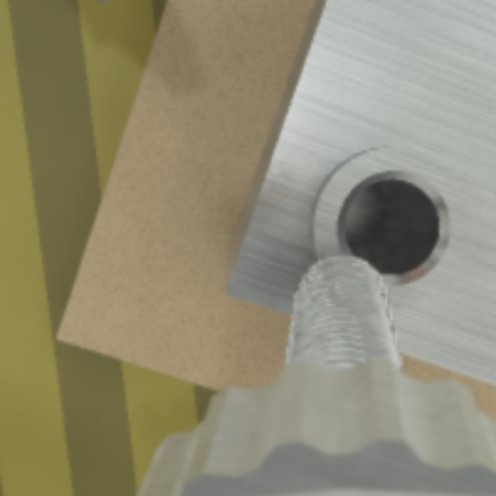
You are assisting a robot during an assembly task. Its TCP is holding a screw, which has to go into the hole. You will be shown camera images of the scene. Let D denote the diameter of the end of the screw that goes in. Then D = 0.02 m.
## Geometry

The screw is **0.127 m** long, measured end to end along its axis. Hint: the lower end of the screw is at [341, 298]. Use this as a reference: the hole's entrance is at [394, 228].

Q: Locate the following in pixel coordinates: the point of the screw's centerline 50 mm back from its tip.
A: [343, 381]
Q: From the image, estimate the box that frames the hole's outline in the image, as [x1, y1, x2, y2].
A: [345, 179, 441, 276]
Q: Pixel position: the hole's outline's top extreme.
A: [394, 179]
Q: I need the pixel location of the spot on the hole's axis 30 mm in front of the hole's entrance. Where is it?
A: [420, 240]
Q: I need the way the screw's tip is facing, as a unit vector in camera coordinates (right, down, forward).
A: [0.00, -0.27, 0.96]
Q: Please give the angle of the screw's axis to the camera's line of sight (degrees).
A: 16°
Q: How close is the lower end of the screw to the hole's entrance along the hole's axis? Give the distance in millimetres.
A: Hard to tell from nearly end-on: about 0 to 12 mm. A side view would settle it.
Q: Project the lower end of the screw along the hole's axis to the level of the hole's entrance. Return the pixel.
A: [337, 292]
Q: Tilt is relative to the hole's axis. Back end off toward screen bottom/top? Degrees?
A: Toward screen bottom, 7°
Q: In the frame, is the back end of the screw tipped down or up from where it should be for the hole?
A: down
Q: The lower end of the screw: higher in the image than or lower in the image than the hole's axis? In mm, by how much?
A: Lower, 14.2 mm
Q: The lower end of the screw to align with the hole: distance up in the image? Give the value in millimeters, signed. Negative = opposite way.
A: +14.2
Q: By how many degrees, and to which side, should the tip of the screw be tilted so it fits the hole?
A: 6° to the left
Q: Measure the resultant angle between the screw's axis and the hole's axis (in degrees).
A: 9°
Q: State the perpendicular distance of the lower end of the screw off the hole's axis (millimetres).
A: 19.0 mm
